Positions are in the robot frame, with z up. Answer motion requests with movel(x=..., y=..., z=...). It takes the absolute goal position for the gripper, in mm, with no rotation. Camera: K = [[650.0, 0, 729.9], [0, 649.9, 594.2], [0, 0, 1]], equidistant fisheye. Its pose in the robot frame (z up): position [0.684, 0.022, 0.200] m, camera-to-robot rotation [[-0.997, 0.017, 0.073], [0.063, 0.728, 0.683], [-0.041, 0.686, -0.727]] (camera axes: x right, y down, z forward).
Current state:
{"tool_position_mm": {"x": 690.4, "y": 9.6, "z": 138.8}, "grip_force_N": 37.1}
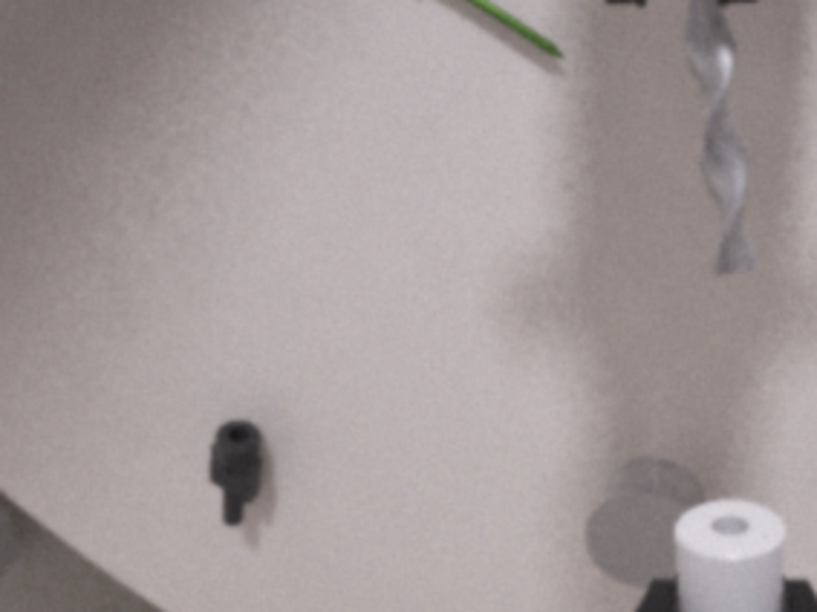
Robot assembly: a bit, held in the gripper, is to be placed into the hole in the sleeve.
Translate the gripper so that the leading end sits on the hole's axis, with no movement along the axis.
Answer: movel(x=691.2, y=10.0, z=135.0)

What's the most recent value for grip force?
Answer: 37.1 N

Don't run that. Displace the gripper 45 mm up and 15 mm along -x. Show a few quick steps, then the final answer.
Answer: Now at {"x": 690.4, "y": 9.6, "z": 138.8}
Move by {"x": -15.0, "y": 0.0, "z": 45.0}
x: 690.4 - 15.0 = 675.4
y: 9.6 + 0.0 = 9.6
z: 138.8 + 45.0 = 183.8
So: movel(x=675.4, y=9.6, z=183.8)
